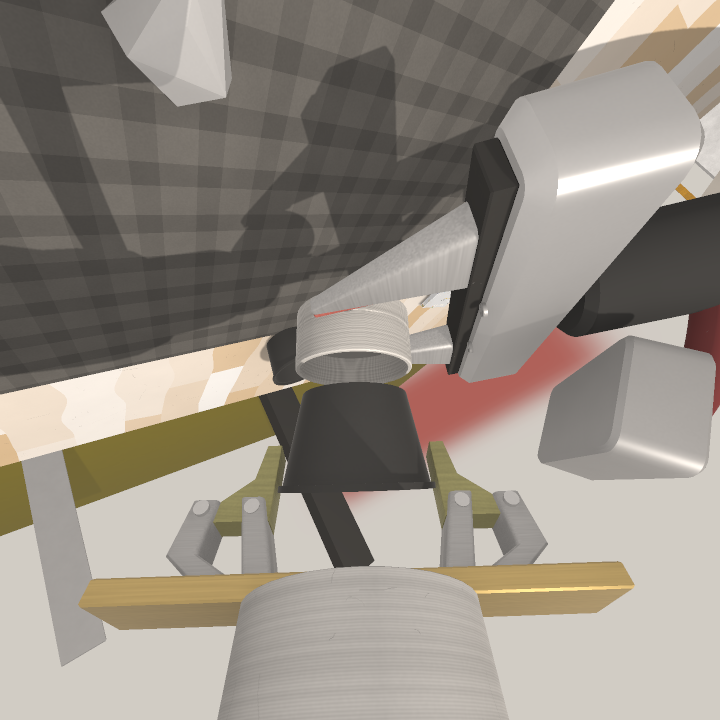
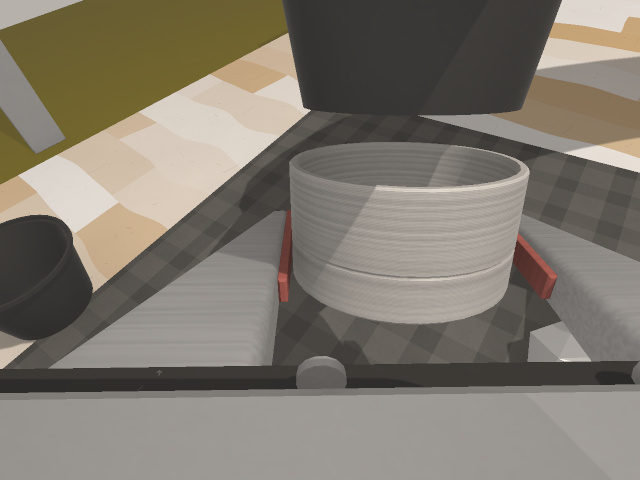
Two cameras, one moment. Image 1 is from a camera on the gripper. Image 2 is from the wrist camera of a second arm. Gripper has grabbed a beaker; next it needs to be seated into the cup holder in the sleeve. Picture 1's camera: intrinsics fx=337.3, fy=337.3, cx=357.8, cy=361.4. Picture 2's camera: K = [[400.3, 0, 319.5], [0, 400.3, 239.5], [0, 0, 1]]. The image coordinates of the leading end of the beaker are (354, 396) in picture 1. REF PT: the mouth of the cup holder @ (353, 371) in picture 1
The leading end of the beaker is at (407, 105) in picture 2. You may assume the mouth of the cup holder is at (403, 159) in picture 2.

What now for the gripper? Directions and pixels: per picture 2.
It's lined up and straight, so push it straight in.
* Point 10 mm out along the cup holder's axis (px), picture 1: (354, 396)
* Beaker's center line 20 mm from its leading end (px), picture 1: (355, 450)
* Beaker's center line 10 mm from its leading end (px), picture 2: (411, 47)
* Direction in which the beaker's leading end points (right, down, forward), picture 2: [0.01, 0.92, 0.38]
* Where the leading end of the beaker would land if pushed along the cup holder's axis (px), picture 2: (403, 159)
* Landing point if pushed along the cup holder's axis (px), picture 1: (353, 371)
